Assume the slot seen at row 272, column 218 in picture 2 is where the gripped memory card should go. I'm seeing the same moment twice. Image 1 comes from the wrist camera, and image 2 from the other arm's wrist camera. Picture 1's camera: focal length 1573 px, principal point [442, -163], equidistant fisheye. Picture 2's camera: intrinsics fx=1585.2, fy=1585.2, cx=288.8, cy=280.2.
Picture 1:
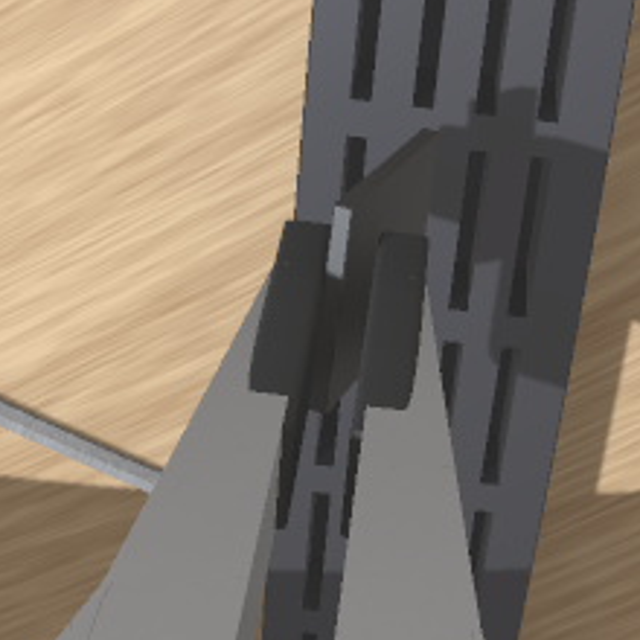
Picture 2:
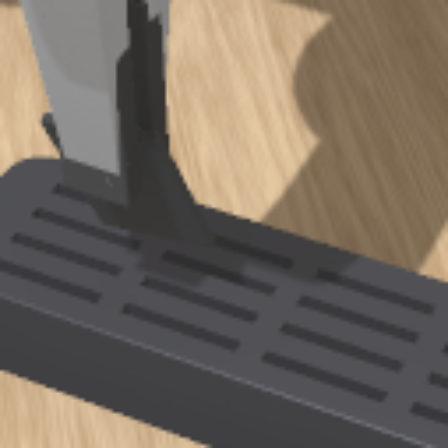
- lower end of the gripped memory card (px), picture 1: [418, 221]
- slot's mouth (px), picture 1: [468, 233]
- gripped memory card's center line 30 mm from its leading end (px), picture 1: [336, 306]
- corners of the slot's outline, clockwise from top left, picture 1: [469, 150], [490, 152], [468, 311], [448, 309]
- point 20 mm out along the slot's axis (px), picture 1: [465, 314]
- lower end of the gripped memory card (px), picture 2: [158, 232]
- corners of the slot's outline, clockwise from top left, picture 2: [166, 249], [277, 286], [271, 295], [159, 258]
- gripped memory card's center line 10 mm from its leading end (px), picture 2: [140, 201]
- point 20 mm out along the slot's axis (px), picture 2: [214, 197]
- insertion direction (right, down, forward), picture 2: [0.01, 0.70, 0.71]
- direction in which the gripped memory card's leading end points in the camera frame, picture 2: [0.26, 0.55, 0.79]
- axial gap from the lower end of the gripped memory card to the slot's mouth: 13.5 mm
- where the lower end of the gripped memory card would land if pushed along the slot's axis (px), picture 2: [163, 282]
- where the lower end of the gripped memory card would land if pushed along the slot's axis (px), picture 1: [424, 170]
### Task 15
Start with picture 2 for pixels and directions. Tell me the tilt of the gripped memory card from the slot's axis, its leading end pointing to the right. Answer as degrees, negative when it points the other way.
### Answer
16
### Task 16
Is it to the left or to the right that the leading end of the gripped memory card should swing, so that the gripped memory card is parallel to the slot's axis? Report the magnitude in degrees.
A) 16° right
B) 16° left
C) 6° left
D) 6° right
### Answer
B
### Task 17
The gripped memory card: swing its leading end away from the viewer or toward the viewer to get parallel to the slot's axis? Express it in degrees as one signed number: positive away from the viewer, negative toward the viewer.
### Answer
-9
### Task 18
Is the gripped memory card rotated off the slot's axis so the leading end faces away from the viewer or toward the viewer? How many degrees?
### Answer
away, 9°
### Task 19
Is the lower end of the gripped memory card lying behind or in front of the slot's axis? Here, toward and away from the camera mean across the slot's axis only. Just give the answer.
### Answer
in front
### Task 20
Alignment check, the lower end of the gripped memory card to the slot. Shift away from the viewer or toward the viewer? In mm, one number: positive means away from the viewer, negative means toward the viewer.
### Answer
1.6
